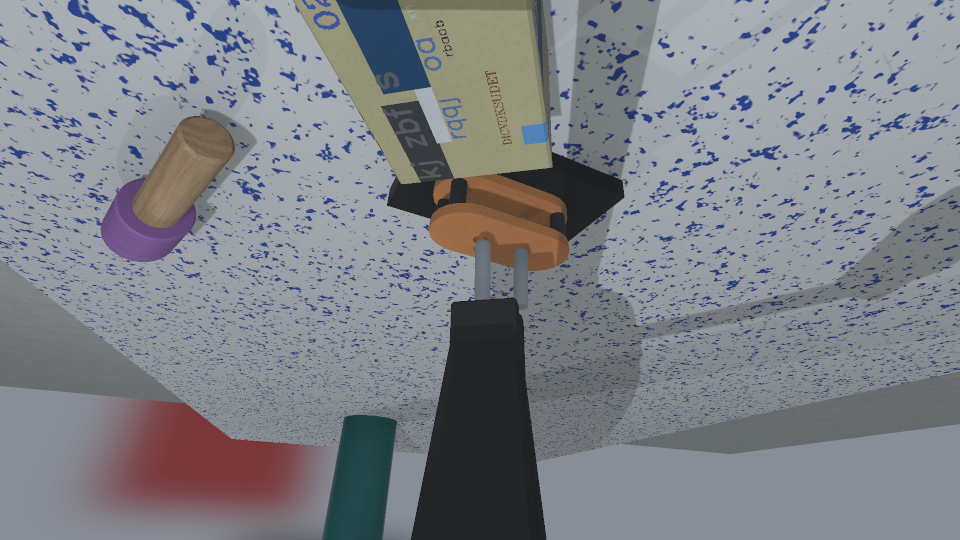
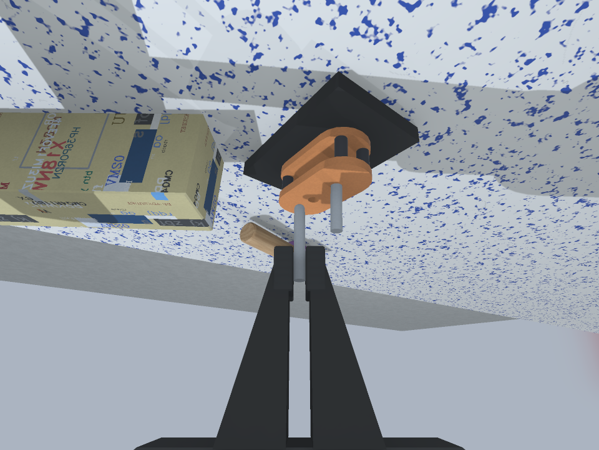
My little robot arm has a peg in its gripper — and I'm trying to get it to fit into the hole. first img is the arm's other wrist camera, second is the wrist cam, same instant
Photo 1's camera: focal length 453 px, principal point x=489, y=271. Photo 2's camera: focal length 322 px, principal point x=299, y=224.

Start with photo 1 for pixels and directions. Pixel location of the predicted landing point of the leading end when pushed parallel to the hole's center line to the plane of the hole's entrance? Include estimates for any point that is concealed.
x=483, y=229

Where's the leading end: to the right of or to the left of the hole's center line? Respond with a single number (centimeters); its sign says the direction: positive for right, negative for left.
+0.08

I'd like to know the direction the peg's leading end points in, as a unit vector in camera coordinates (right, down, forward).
[0.00, -0.90, 0.44]

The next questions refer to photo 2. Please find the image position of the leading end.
x=299, y=204

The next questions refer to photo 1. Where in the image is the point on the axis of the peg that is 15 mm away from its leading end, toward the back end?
x=482, y=286

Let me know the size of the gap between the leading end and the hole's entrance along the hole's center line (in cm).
0.37 cm

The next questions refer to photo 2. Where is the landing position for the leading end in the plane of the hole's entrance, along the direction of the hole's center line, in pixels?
x=299, y=196

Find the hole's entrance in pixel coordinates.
x=313, y=199

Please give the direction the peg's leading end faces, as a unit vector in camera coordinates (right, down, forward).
[0.00, -0.90, 0.44]

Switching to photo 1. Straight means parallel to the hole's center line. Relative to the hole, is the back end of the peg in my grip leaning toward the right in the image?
Yes

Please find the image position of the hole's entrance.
x=480, y=240

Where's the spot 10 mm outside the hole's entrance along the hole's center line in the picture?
x=478, y=268

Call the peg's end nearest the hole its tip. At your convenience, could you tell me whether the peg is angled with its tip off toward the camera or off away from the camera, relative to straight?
Toward

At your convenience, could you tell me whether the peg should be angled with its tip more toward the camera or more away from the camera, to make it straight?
Away

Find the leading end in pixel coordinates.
x=482, y=240

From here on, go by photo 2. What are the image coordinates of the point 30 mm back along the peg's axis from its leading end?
x=299, y=274

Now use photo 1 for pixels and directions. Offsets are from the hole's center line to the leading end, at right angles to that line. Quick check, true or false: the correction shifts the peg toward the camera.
False

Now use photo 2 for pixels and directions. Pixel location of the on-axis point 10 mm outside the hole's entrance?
x=312, y=221

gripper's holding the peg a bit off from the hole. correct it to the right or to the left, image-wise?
to the right

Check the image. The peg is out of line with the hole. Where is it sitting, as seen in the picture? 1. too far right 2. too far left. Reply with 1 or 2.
2
